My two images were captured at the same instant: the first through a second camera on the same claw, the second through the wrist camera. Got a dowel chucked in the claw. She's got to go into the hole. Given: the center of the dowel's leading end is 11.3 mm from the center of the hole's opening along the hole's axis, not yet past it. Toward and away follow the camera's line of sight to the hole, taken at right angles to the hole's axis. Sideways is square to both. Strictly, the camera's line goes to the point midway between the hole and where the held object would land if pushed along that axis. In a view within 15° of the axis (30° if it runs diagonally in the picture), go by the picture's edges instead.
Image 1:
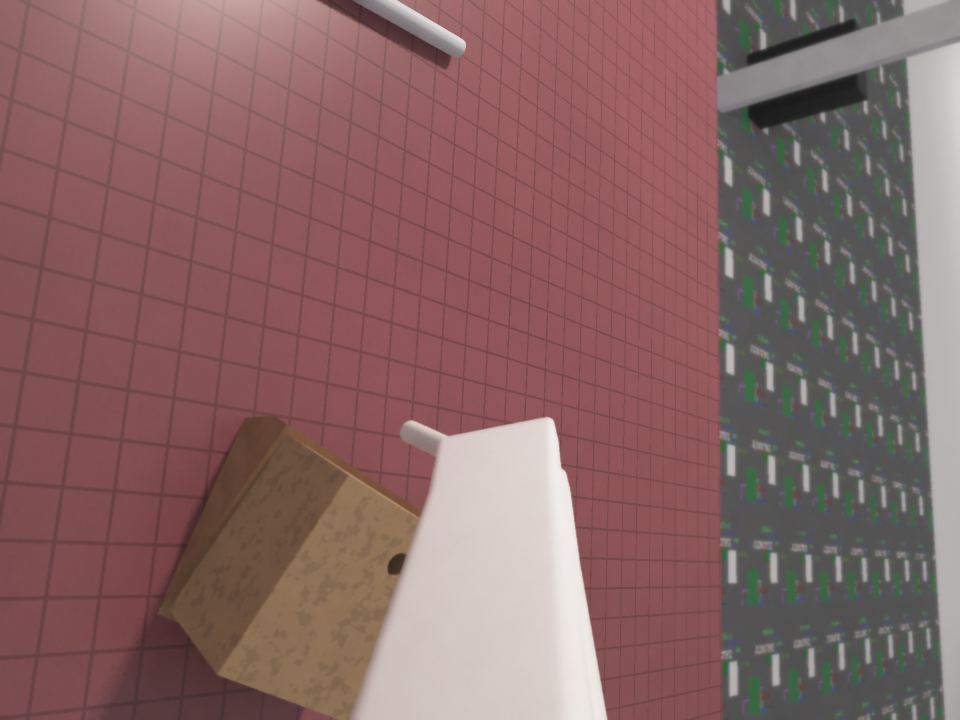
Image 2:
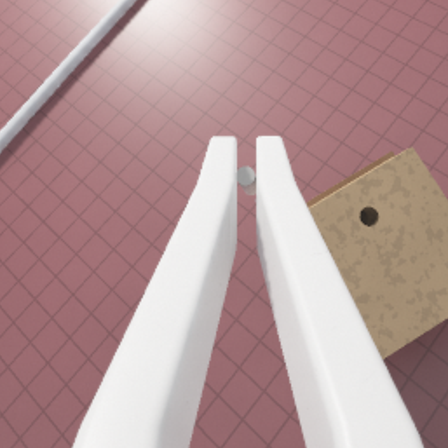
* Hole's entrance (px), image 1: (398, 565)
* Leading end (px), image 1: (409, 431)
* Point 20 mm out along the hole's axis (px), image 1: (448, 603)
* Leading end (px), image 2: (251, 187)
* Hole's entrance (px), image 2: (369, 216)
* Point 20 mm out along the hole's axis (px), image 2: (383, 214)
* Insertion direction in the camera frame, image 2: [0.03, 0.22, 0.97]
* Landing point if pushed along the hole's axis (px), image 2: (250, 190)
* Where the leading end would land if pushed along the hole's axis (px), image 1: (380, 416)
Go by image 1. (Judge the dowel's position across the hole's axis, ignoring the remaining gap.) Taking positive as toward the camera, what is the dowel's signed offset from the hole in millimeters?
+27.4 mm
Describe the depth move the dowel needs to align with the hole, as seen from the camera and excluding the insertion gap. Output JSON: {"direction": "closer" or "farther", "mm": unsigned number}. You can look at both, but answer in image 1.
{"direction": "farther", "mm": 27.4}
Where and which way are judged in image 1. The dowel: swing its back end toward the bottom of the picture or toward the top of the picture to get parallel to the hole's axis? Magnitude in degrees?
Down, 1.5°
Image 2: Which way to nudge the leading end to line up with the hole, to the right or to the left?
Right
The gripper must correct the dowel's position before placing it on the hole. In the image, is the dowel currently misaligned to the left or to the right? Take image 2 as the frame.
To the left
